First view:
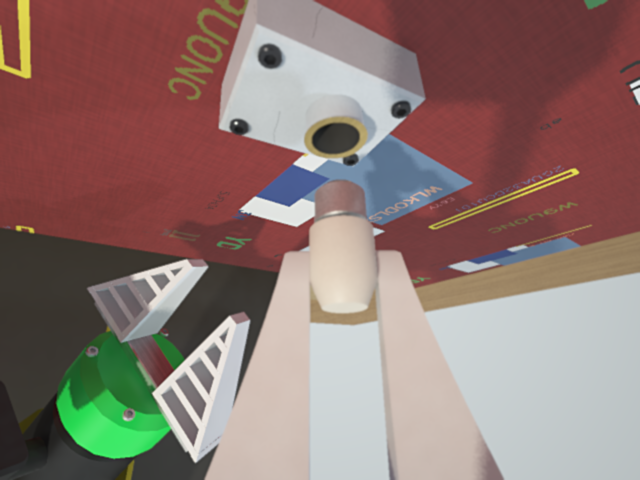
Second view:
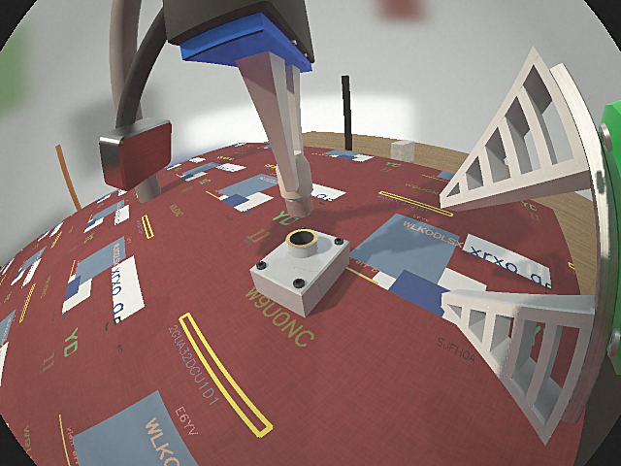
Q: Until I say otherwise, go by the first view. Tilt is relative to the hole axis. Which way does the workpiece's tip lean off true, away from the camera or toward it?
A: Away
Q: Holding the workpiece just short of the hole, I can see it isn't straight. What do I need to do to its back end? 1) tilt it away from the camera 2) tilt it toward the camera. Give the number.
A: 1
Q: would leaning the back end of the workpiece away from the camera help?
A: yes
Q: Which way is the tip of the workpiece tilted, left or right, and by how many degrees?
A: Right, 2 degrees
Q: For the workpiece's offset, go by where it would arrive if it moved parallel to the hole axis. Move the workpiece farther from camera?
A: No
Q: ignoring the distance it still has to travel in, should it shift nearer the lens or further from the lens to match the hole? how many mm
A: nearer the lens, 1.5 mm
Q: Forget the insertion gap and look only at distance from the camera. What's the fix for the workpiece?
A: Move it toward the camera.
